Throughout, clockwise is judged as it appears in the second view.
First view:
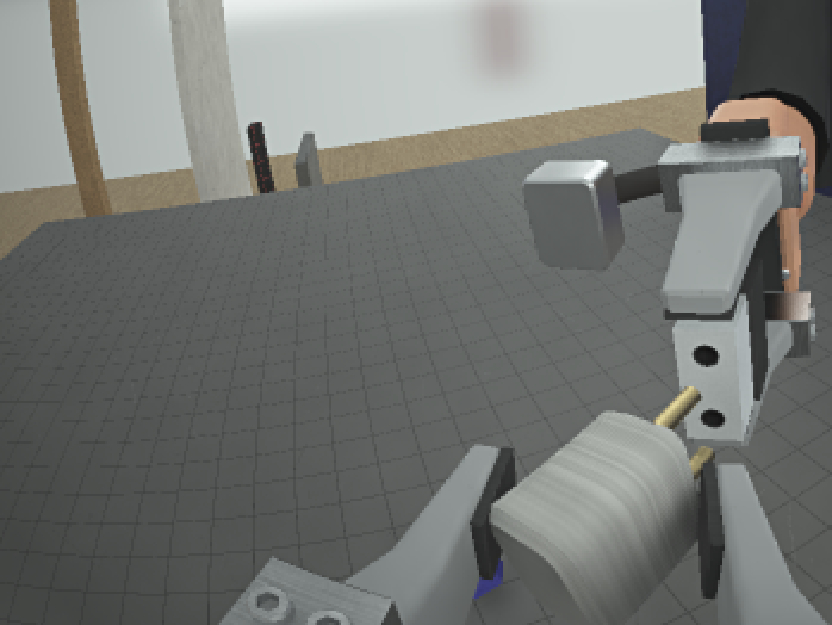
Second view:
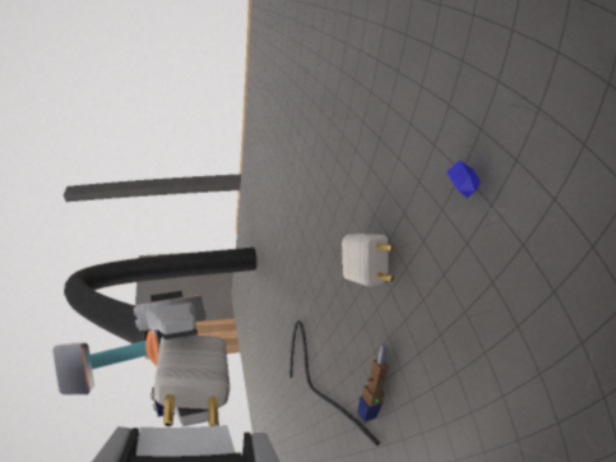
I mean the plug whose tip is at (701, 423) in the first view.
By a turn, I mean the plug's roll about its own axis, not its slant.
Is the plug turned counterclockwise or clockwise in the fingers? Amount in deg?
clockwise, 17 deg
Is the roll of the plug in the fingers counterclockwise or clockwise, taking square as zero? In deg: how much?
clockwise, 17 deg
